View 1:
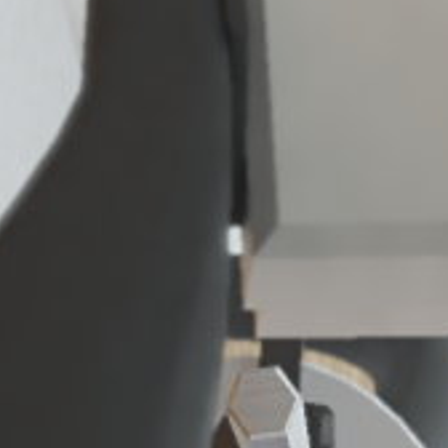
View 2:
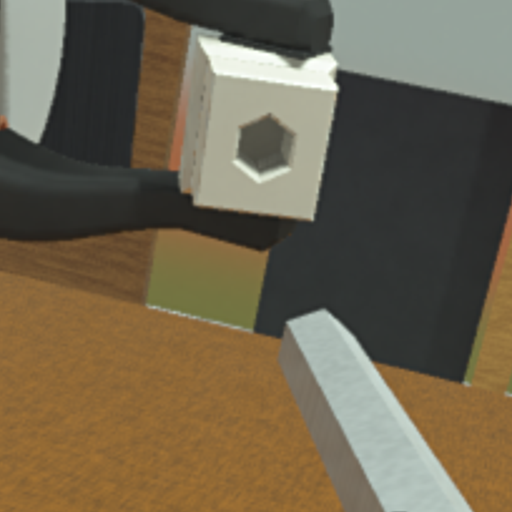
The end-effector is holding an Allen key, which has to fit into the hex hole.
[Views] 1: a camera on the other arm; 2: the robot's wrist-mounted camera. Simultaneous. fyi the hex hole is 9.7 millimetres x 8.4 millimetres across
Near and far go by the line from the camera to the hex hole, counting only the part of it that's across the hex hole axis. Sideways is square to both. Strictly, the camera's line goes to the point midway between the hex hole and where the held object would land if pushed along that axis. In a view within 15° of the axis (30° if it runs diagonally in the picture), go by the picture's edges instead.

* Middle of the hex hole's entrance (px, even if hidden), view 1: (397, 196)
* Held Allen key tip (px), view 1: (262, 402)
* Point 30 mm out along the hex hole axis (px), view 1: (348, 311)
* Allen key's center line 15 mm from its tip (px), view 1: (269, 427)
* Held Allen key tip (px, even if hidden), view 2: (314, 345)
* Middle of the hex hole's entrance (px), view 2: (264, 148)
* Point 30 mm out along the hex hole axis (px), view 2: (286, 203)
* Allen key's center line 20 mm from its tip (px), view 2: (345, 401)
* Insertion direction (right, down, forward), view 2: [-0.07, -0.51, 0.86]
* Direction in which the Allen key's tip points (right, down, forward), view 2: [-0.08, -0.41, 0.91]
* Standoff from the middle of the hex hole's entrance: 67.5 mm
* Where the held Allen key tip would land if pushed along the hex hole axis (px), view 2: (258, 183)
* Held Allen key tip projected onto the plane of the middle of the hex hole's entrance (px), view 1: (319, 199)

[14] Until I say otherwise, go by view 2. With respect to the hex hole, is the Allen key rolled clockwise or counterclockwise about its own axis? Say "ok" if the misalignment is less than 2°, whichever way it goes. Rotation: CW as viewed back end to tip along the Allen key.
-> Clockwise

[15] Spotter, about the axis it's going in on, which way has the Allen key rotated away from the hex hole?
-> Clockwise

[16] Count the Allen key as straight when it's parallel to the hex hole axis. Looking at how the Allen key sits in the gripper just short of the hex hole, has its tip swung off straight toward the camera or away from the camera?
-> Its tip has swung 6° away from the camera.

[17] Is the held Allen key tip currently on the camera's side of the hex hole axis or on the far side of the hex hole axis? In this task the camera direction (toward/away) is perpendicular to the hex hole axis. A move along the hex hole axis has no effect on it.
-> Far side

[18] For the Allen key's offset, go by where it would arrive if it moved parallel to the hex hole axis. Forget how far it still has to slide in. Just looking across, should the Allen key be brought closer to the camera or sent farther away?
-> closer

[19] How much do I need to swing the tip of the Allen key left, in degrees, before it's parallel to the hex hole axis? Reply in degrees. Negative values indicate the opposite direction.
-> -3

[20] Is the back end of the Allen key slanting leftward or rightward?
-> It slants rightward.

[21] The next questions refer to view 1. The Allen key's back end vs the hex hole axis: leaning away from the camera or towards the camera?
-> Away

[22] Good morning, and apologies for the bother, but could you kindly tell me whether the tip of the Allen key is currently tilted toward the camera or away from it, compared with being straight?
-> Toward

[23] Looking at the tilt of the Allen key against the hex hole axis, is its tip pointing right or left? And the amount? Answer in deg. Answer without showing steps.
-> 6° left

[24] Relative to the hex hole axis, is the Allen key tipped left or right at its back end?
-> Right
